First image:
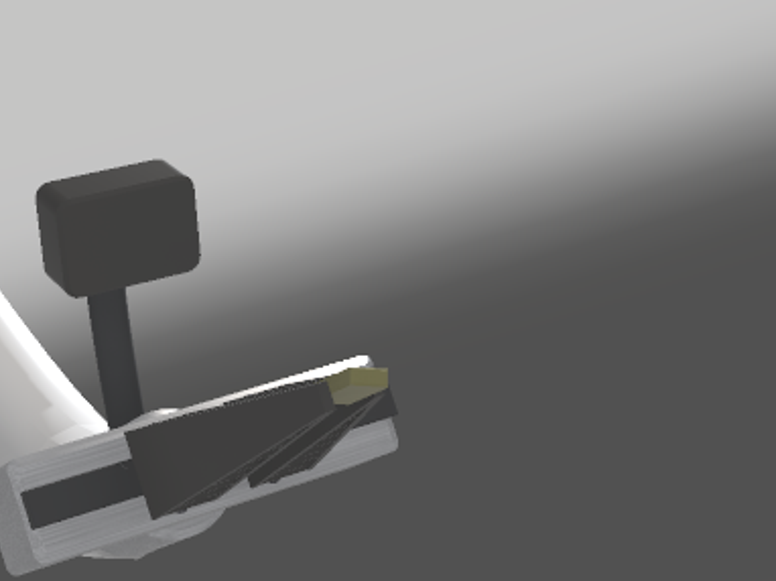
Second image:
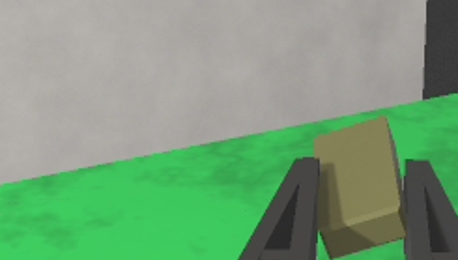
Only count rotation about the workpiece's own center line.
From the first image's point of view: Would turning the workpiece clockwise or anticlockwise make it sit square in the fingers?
anticlockwise
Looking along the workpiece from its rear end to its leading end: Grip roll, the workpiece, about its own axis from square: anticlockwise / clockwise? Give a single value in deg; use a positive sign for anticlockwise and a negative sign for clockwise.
19
